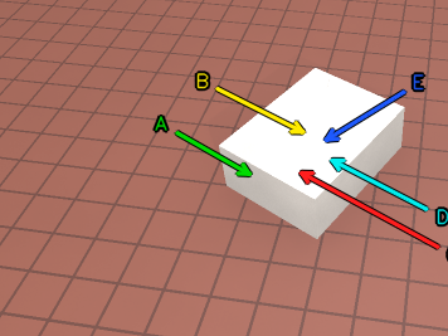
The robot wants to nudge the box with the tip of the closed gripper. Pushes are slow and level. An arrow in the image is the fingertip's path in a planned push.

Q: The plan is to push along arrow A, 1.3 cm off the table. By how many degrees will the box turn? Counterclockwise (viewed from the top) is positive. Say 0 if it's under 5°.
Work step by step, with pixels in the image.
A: The push goes from [177, 133] to [249, 174].
In the image, it goes mostly right.
The center of mass is at [316, 146].
The push's line passes below the center of mass.
Pushing right, below the center of mass, turns it counterclockwise.
Answer: 21
